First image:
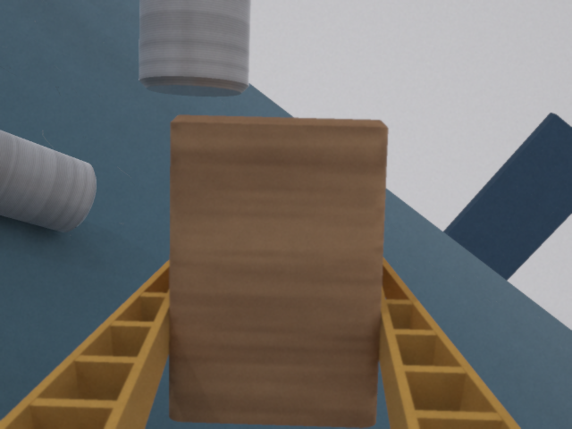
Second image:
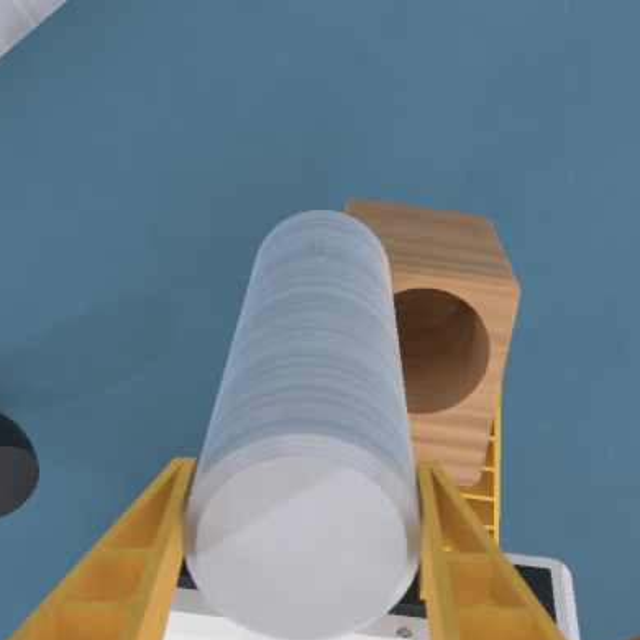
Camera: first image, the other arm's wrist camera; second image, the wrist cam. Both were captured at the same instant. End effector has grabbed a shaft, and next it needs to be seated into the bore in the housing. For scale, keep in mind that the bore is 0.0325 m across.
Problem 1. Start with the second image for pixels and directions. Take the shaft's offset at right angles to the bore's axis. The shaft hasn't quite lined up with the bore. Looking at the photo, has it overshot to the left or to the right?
It has overshot to the left.

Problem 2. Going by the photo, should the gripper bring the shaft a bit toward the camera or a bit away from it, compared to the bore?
A bit away from the camera, 23.6 mm.

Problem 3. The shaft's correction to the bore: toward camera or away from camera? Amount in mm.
Away from camera, 23.6 mm.

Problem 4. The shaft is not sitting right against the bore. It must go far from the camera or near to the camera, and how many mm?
Far from the camera, by 23.6 mm.
